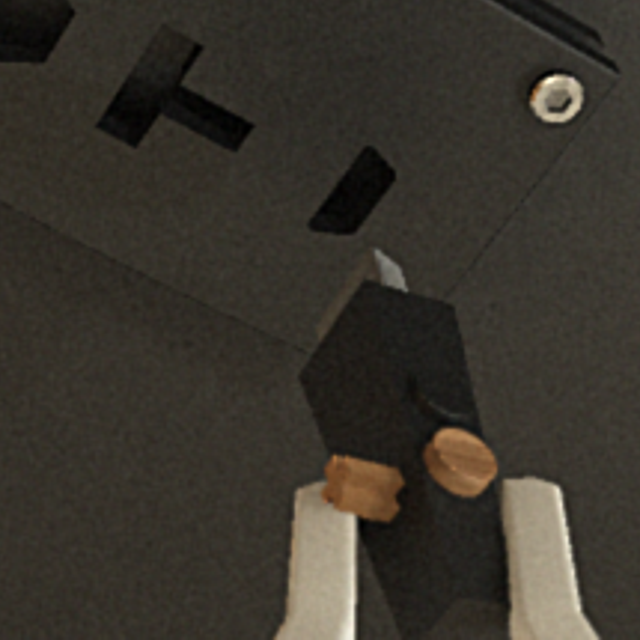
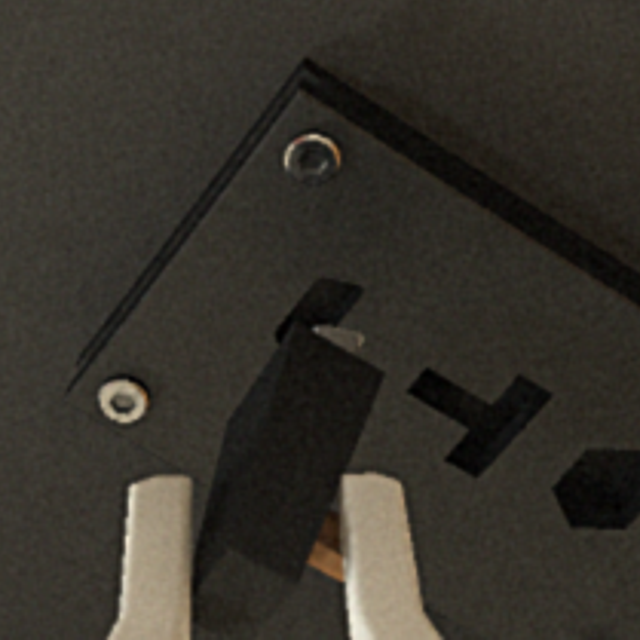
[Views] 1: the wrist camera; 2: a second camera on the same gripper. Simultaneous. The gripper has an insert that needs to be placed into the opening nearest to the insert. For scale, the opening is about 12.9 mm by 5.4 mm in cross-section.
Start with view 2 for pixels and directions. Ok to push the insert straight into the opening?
Not yet. Tilt the insert's rear end 6 degrees right and 5 degrees away from the camera, pivoting on its leading end. Turn it 5 degrees clockwise, as seen from its rear end. Move the insert 0.6 mm left and 2.4 mm away from the camera. Then push it straight in.
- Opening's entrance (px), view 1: (355, 196)
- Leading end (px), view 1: (361, 292)
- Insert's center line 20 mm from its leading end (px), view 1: (401, 426)
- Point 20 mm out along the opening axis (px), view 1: (371, 300)
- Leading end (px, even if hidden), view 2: (316, 365)
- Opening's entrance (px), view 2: (314, 317)
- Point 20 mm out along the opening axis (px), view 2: (307, 409)
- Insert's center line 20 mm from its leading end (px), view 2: (286, 455)
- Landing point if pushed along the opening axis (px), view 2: (320, 299)
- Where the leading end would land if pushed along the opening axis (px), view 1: (349, 214)
